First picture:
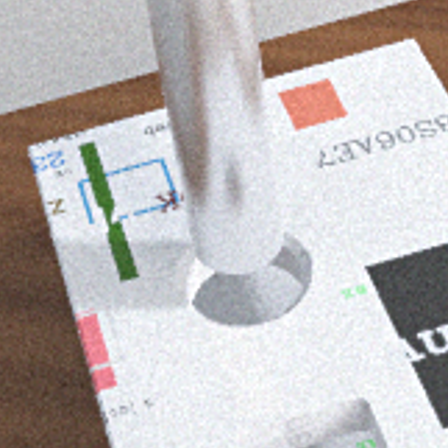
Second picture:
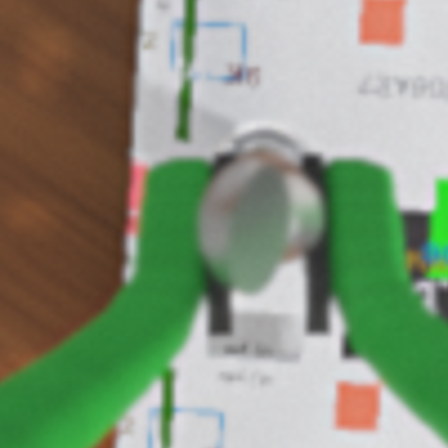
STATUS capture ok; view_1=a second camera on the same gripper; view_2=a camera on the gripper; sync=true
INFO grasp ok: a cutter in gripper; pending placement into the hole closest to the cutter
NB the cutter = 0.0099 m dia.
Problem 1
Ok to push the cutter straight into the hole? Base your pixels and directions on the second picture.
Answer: Yes. It's lined up and straight, so push it straight in.
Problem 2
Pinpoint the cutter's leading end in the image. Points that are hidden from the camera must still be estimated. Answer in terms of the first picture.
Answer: x=238, y=245
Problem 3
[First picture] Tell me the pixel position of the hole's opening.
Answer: x=243, y=273
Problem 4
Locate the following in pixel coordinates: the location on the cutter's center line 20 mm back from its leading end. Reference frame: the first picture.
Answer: x=216, y=109
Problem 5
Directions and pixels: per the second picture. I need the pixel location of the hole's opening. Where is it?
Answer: x=264, y=173
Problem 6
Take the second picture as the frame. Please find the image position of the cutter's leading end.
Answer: x=264, y=174
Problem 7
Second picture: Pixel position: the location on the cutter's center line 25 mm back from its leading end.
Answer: x=263, y=181
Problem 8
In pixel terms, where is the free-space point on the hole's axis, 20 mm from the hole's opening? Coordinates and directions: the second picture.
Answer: x=263, y=178
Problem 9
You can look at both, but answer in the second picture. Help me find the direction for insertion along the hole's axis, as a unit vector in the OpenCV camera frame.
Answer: [0.00, -0.04, 1.00]
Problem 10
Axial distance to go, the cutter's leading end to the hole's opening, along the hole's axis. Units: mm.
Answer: 4.6 mm
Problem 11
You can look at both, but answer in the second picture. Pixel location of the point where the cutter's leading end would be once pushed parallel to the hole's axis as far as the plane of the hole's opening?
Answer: x=264, y=173
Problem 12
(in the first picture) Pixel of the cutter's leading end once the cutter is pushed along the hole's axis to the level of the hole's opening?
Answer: x=243, y=273
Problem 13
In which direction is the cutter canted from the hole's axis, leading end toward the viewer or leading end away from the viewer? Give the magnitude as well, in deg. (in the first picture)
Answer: 0 deg
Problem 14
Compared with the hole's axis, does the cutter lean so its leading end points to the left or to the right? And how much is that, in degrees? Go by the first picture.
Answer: 0 deg
